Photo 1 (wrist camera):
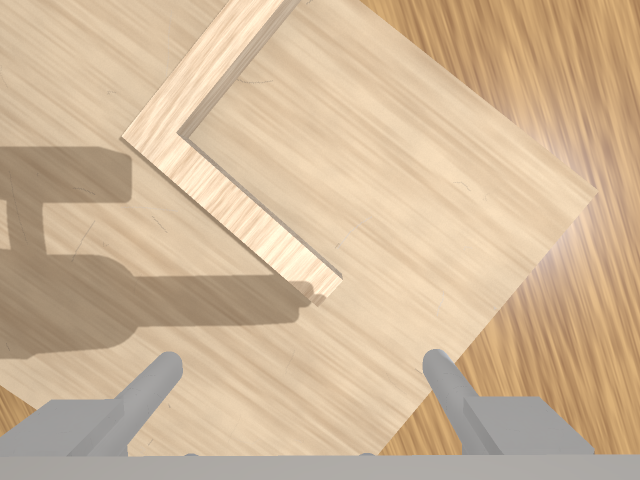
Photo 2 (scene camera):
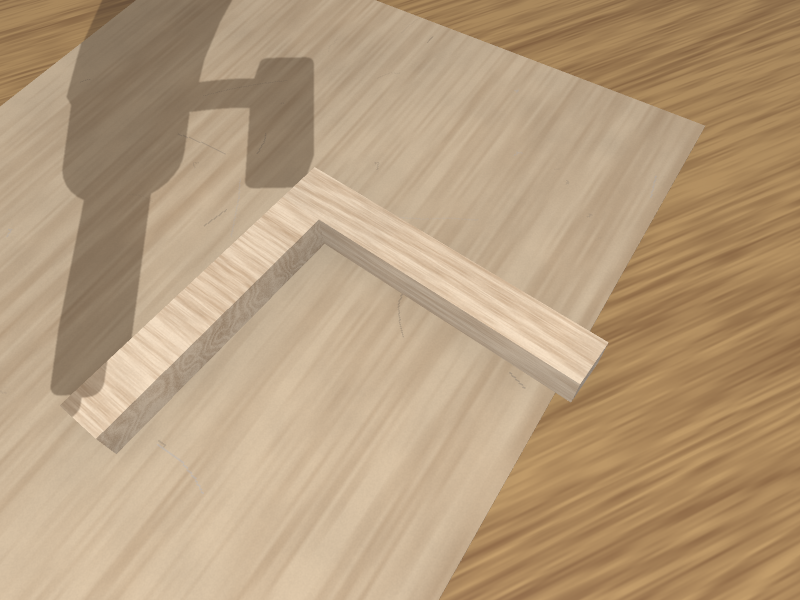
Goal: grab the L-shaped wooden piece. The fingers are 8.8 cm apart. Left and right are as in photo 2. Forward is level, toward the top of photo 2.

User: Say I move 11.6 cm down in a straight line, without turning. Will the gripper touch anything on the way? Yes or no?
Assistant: Yes
